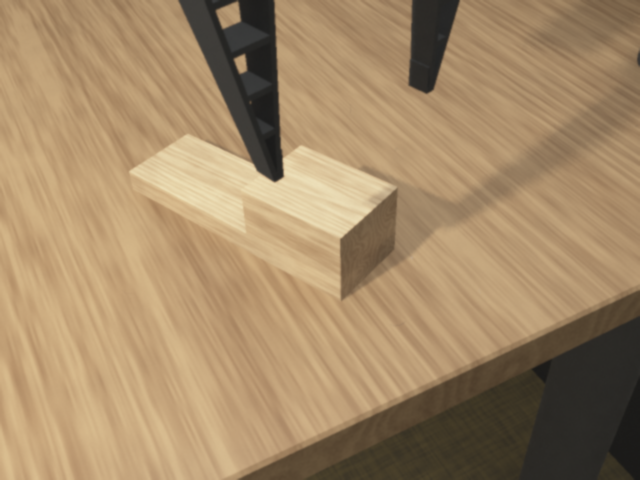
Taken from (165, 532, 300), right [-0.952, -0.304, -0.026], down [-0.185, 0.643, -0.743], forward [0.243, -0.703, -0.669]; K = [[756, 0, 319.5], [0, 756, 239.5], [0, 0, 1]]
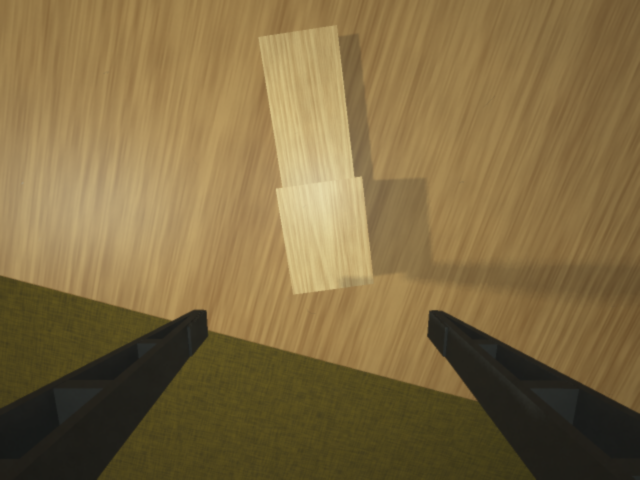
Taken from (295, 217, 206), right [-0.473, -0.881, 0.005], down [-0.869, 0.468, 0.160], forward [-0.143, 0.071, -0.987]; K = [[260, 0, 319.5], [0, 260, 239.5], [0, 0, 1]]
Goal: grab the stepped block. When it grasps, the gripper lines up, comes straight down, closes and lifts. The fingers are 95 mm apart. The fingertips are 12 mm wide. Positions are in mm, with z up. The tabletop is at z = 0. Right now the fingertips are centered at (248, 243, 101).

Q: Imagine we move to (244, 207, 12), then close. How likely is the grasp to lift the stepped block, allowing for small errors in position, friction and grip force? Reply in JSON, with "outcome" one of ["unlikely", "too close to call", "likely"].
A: {"outcome": "unlikely"}

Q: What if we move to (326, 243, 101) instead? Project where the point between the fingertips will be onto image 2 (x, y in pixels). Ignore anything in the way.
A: (222, 156)

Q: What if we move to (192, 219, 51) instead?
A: (391, 340)
